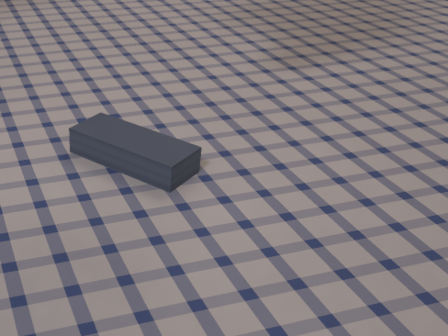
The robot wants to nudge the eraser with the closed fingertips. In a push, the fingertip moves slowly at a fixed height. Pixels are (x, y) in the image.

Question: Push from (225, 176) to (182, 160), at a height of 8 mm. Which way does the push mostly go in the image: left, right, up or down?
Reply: left

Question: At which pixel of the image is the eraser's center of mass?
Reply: (132, 149)

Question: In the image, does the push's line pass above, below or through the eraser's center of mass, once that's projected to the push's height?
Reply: Through it

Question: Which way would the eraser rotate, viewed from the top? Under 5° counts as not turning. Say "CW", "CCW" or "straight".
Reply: straight
